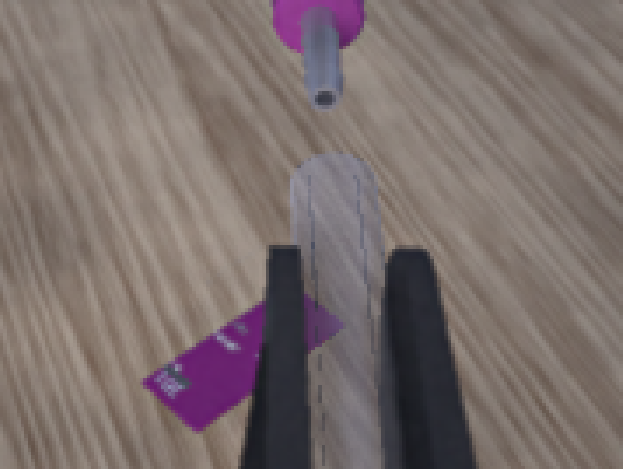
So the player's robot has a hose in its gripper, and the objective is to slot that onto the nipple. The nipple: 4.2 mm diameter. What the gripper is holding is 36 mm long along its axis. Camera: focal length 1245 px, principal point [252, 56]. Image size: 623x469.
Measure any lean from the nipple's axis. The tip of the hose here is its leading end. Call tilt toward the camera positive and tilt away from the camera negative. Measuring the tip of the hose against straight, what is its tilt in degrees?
+2°

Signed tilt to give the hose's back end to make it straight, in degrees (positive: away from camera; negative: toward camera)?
-2°
